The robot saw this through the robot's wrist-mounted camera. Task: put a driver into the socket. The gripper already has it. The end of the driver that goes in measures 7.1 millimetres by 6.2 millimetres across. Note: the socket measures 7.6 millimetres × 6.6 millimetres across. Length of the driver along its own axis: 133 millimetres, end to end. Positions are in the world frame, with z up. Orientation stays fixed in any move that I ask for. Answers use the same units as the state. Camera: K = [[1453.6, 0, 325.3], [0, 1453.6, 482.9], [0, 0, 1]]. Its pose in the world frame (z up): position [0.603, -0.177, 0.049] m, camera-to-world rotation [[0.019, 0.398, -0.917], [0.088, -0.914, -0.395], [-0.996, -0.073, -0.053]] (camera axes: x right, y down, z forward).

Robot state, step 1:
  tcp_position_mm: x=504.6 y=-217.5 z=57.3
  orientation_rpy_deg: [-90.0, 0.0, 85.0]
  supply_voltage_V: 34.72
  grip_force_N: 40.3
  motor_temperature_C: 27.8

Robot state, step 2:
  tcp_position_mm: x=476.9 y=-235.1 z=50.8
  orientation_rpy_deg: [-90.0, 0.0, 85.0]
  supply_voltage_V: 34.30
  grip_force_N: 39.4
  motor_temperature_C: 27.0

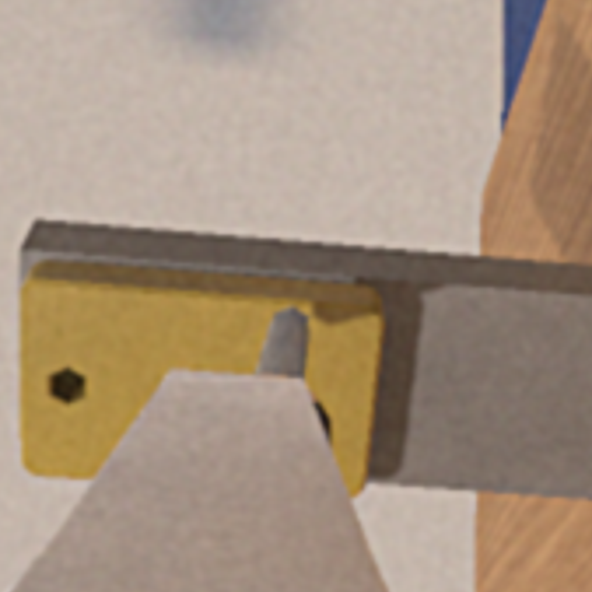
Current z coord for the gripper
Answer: 50.8
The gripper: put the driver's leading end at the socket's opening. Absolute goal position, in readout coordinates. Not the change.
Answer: x=466.9 y=-253.6 z=90.9
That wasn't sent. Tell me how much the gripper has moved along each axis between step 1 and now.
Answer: x=-27.7 y=-17.6 z=-6.5
